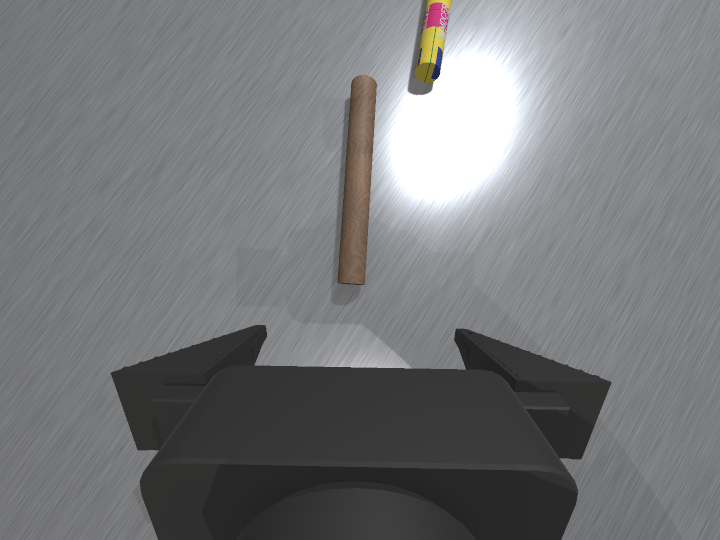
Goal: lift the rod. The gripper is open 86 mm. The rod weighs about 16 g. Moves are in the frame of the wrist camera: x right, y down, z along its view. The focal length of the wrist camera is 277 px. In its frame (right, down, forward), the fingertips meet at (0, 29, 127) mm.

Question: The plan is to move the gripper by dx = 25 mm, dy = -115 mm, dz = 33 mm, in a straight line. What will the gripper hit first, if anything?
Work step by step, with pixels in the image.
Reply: Path of the gripper's tip: (360, 332) to (403, 118)
Height above the table: 43 mm to 21 mm
Nothing is in the way.
Answer: Nothing

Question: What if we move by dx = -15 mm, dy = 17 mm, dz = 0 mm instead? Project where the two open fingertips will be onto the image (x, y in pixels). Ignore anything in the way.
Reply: (233, 368) and (421, 372)

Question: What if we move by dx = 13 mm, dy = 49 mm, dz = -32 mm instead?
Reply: (272, 492) and (522, 498)

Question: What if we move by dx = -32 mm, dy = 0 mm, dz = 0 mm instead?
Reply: (197, 330) and (385, 334)

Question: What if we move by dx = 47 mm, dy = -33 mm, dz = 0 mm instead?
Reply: (369, 258) and (557, 261)
